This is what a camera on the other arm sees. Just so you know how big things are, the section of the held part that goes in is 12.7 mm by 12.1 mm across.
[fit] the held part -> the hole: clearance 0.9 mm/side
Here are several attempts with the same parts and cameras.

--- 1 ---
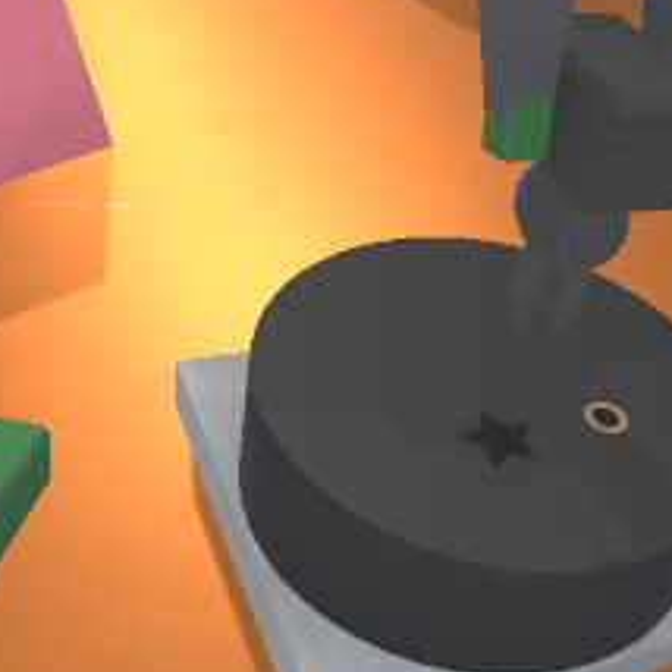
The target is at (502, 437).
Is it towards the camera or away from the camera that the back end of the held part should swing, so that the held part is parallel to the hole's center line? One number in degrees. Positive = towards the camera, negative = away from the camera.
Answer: 0
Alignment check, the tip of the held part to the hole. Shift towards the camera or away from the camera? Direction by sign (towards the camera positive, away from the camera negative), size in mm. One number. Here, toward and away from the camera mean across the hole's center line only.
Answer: 0.0
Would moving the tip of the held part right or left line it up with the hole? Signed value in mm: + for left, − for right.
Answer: 0.0
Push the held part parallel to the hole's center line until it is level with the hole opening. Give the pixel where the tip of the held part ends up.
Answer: (502, 437)

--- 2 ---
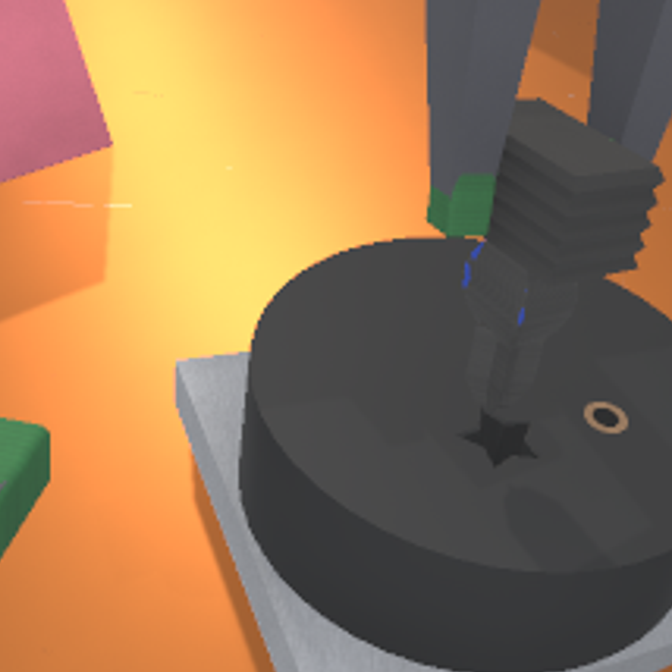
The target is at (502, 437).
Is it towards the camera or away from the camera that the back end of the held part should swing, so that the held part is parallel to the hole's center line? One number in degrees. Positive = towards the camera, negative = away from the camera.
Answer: 6
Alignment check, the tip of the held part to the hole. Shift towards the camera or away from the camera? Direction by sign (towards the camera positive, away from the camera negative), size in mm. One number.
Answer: -4.5
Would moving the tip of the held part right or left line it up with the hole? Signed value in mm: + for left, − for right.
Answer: -3.8
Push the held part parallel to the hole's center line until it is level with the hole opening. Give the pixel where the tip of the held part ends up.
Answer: (479, 446)

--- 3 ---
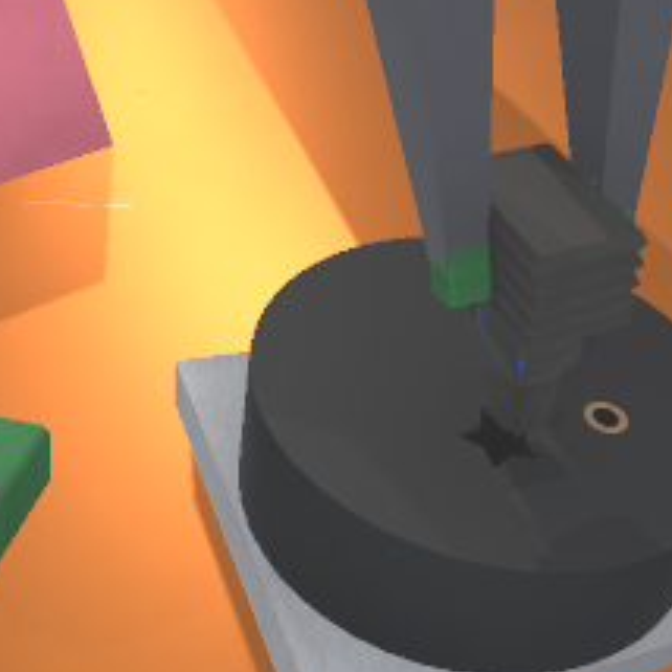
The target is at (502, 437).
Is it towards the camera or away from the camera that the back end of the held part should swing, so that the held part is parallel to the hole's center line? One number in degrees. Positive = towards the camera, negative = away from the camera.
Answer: -4
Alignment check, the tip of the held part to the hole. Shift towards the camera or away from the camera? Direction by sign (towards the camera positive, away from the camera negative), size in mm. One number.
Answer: 1.4
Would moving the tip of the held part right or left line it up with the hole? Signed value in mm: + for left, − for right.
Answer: 2.5
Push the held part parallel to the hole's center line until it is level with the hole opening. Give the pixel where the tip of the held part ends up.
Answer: (515, 436)

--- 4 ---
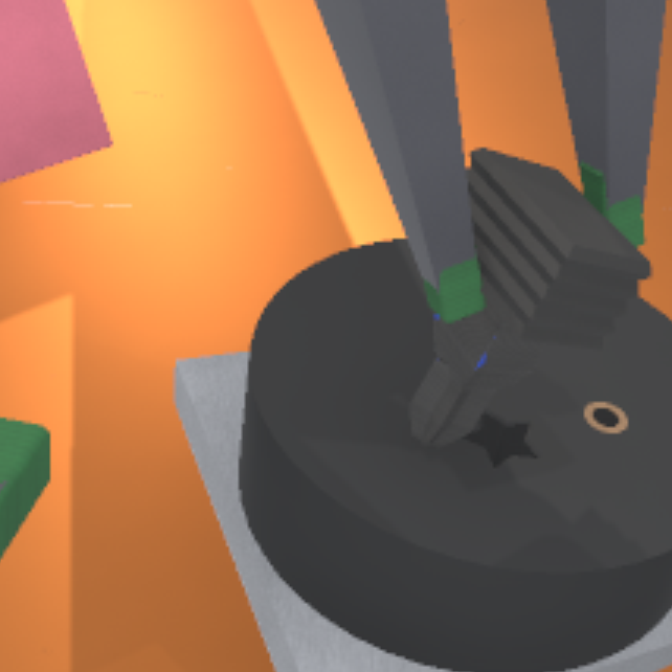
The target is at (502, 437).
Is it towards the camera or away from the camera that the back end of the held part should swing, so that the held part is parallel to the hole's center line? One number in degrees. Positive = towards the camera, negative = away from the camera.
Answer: 11
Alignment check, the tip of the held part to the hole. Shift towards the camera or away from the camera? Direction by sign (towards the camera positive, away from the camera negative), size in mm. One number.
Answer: -7.4
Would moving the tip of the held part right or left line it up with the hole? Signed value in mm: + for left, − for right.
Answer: -14.3
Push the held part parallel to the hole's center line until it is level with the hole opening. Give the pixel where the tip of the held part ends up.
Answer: (425, 442)

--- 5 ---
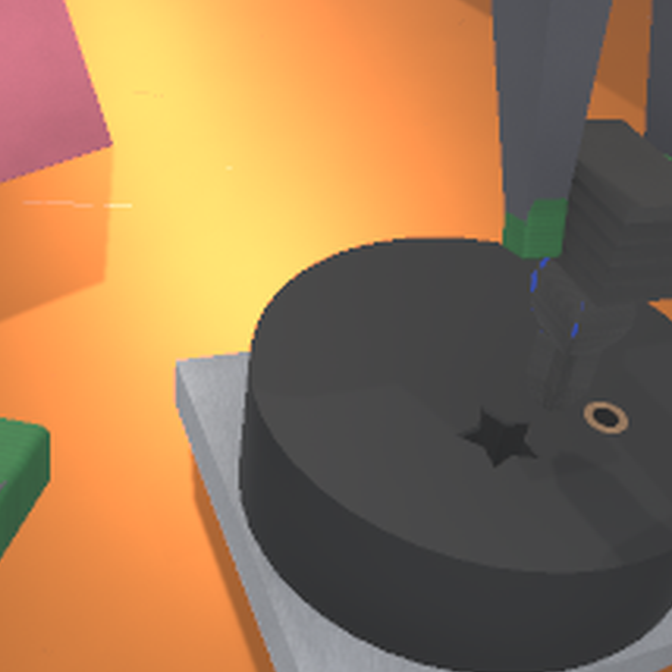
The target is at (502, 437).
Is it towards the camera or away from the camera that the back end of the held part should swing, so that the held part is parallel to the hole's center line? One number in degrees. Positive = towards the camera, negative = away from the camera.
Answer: 2
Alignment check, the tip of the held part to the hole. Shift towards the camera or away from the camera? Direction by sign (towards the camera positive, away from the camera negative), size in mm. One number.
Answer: 5.6
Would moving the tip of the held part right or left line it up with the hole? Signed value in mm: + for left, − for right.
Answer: 6.8
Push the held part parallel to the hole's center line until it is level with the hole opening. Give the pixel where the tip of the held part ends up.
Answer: (540, 430)

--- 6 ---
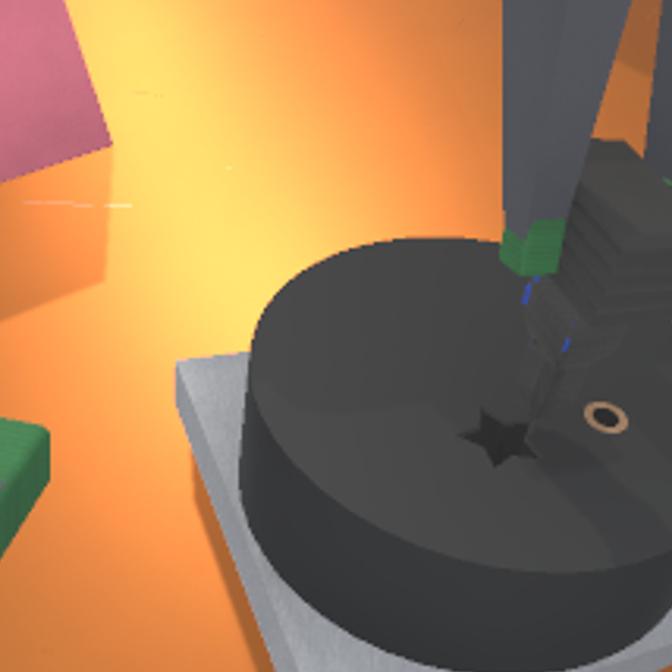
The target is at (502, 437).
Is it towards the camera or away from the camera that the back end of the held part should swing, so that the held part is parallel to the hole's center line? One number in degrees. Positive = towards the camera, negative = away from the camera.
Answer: 1
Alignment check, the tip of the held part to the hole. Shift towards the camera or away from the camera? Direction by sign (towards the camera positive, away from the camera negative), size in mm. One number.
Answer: 6.8
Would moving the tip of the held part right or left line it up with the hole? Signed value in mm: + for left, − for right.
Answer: 4.7
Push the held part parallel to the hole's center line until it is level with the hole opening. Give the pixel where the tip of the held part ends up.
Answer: (531, 423)
